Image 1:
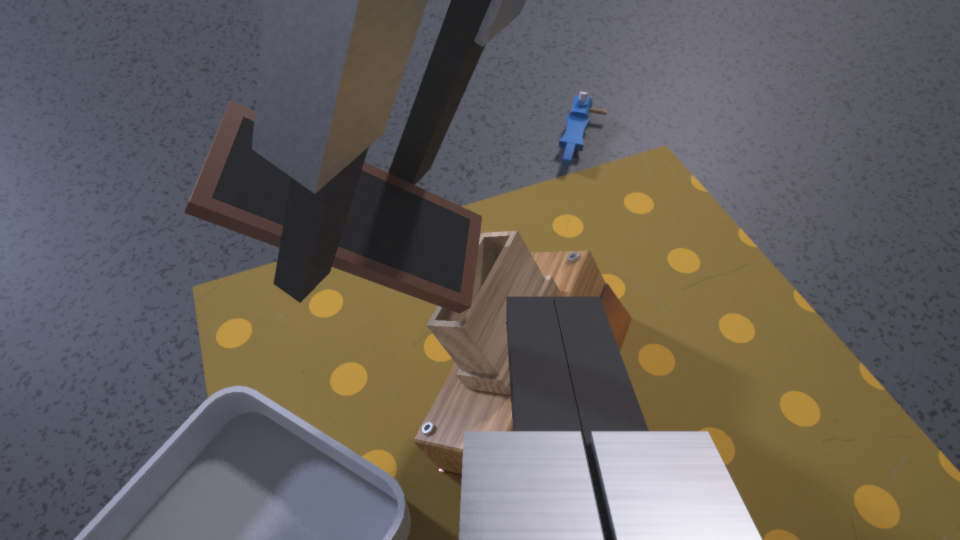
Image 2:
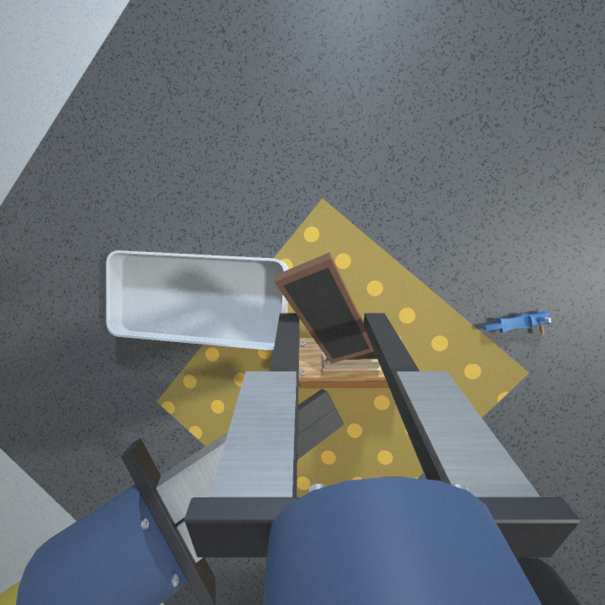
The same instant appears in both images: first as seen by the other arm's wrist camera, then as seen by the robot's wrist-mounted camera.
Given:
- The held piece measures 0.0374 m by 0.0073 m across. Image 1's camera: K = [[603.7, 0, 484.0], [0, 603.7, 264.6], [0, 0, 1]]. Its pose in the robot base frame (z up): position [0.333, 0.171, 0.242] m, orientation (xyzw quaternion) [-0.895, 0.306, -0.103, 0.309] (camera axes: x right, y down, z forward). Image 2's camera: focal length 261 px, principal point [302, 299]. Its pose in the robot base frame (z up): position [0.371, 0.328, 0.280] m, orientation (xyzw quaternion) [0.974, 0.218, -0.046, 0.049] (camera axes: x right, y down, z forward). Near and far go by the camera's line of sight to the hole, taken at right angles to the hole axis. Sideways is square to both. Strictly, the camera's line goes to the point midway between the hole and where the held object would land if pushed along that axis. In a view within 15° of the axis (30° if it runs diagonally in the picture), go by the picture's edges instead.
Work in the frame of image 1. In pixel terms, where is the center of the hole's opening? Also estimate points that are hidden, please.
[473, 276]
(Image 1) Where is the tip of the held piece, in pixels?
[471, 263]
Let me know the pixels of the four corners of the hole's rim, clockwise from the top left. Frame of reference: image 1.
[484, 236], [510, 235], [461, 321], [434, 320]
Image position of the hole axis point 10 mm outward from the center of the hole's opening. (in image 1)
[461, 257]
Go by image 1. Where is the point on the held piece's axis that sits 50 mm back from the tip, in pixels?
[342, 210]
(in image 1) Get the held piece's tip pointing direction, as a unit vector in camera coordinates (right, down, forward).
[0.82, 0.34, 0.45]
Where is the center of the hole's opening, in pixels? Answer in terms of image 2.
[351, 351]
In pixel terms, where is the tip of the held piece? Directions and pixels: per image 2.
[352, 353]
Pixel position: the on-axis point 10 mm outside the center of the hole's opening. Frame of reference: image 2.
[352, 349]
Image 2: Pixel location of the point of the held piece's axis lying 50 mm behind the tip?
[328, 313]
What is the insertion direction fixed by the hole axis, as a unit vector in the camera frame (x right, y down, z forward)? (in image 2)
[0.12, 0.41, 0.90]
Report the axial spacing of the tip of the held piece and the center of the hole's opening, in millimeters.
6.9 mm
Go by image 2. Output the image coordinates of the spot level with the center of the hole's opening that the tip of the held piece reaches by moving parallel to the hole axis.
[351, 355]
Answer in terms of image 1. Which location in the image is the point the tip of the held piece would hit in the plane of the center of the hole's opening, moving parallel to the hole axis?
[480, 276]
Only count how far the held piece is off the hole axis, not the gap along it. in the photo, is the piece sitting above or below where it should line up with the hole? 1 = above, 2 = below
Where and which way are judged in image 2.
2
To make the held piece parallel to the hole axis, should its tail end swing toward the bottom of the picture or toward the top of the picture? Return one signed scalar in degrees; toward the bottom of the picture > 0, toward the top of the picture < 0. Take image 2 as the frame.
22.5
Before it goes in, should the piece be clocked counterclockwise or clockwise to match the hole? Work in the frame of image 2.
clockwise
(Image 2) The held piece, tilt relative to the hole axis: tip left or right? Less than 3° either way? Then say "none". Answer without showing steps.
right
